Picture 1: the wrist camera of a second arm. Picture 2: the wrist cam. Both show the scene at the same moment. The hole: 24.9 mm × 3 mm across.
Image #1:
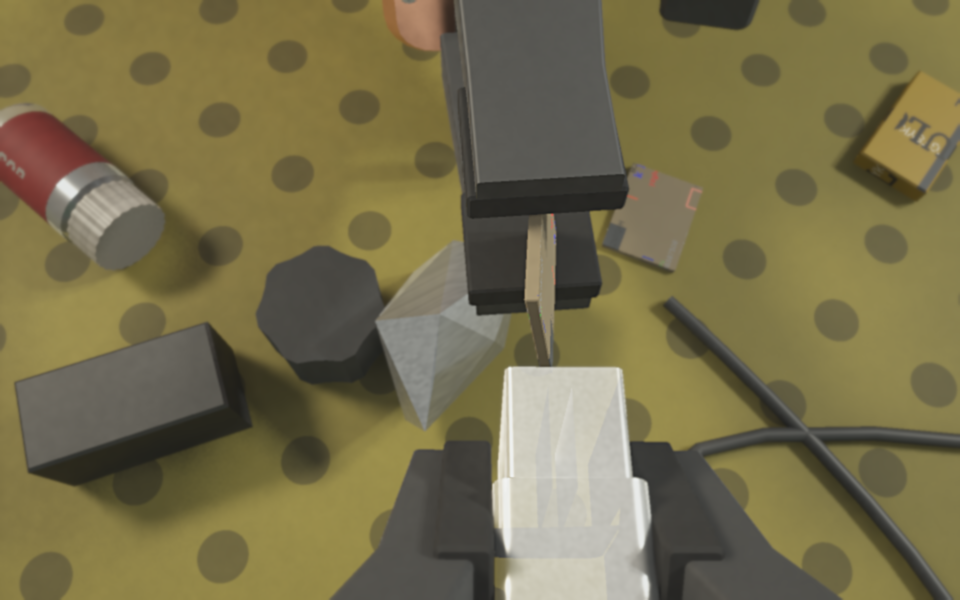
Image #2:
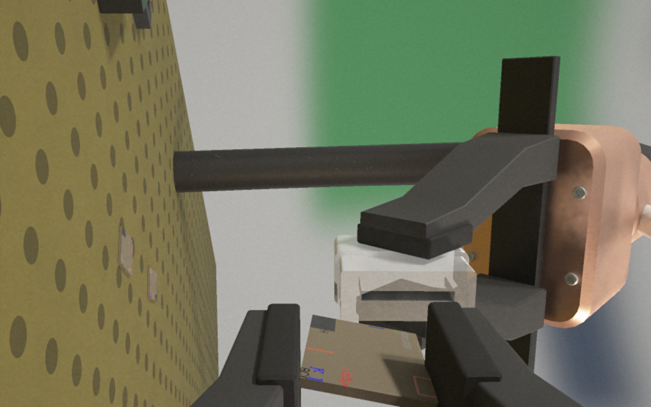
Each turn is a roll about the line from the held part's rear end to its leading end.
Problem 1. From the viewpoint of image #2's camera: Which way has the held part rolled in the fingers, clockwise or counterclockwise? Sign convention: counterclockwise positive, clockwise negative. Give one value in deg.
-10.2
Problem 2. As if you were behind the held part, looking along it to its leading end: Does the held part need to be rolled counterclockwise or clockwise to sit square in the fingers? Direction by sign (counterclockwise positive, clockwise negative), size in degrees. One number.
10.2
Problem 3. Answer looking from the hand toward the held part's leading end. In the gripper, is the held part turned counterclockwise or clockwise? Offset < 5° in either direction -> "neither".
clockwise
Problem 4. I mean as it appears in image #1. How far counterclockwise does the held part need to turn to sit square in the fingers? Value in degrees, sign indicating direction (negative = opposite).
-10.2
